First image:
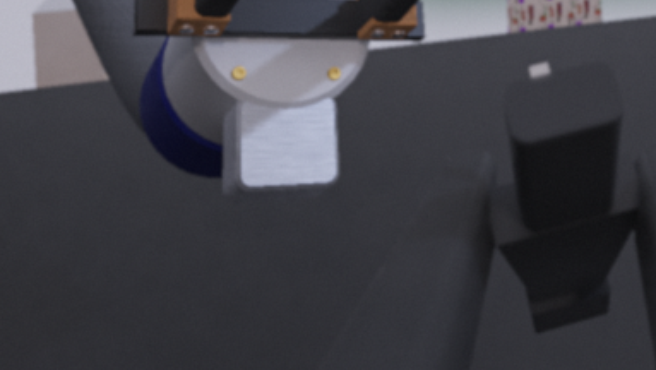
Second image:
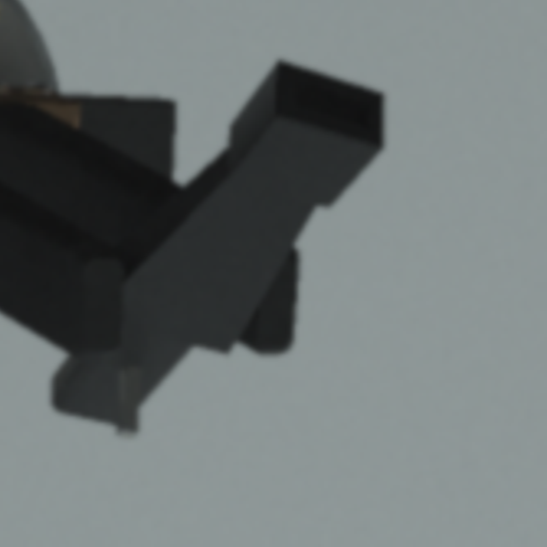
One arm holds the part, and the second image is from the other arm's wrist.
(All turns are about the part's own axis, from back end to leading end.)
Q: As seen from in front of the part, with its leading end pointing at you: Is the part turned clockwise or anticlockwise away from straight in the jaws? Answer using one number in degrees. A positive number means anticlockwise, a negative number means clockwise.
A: -15

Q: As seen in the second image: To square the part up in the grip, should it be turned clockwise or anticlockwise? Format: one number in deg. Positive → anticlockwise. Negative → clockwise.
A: 15
